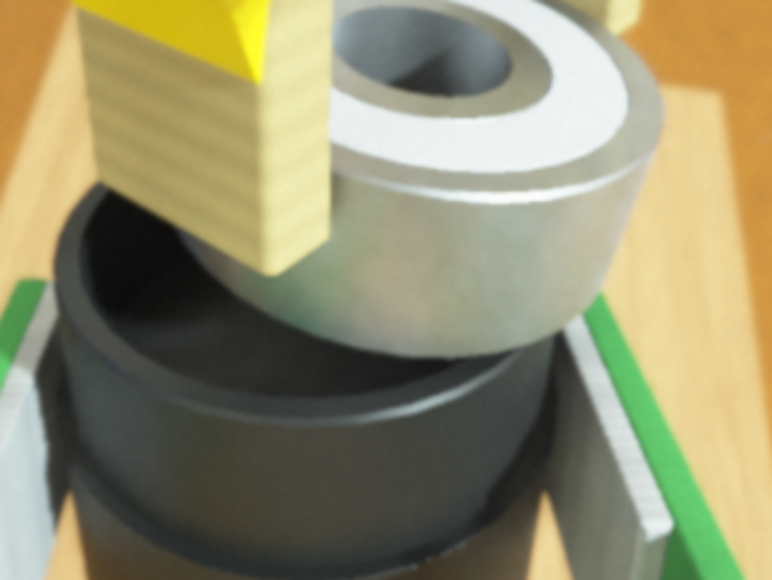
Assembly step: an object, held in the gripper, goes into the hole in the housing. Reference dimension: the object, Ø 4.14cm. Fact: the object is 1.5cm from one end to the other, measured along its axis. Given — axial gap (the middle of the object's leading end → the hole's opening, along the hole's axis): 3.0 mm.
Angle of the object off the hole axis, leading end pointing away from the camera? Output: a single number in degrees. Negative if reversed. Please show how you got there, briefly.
Leading end at [389, 192]
10 mm back along its center line: [409, 101]
If it were straight, that would be at [394, 98]
The difference has a component of 2.0 px toward the camera
At about 5.52 px/mm, that's 2.0 / 5.52 = 0.4 mm
Its rear end leans asin(0.4 / 10) = 2° that way, so its leading end points away from the camera
=> 2
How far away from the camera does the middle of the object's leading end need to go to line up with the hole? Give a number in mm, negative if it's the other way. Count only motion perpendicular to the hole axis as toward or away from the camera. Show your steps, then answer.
Leading end at [389, 192], hole at [307, 232]
Gap along the axis ≈ 3.0 mm
Pushed straight in, it lands at [388, 218]
Its miss has a component of 15.7 px away from the camera
Scale that way ≈ 6.31 px/mm
Offset = 15.7 / 6.31 = 2.5 mm
=> -2.5
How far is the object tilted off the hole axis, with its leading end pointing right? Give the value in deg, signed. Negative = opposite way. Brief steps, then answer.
Leading end at [389, 192]
10 mm back along its center line: [409, 101]
If it were straight, that would be at [394, 98]
The difference has a component of 15.3 px right
At about 11.39 px/mm, that's 15.3 / 11.39 = 1.3 mm
Its rear end leans asin(1.3 / 10) = 7° that way, so its leading end points left
=> -7
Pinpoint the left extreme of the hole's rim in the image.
[85, 225]
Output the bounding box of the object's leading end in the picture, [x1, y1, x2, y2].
[166, 78, 609, 356]
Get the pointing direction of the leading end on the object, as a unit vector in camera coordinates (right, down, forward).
[-0.13, 0.83, 0.54]
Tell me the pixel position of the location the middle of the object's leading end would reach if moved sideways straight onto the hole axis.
[307, 205]
